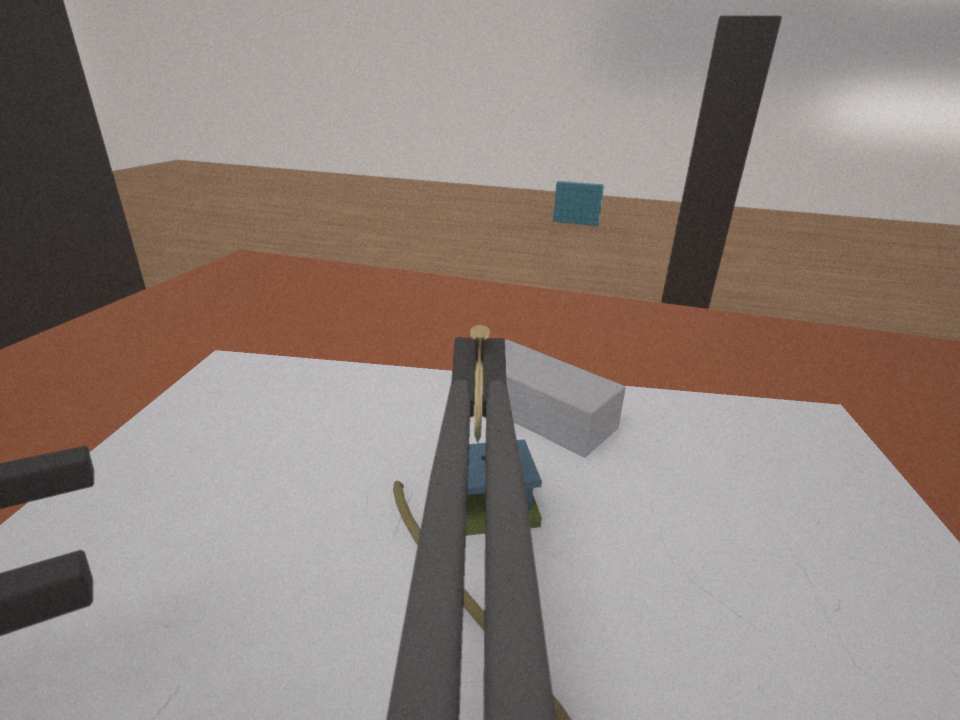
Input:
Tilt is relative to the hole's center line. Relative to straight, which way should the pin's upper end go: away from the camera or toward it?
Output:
Its upper end should go away from the camera.
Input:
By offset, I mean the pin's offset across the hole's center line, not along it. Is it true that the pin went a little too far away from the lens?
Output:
No
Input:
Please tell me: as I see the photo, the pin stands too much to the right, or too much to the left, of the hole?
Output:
Too much to the left
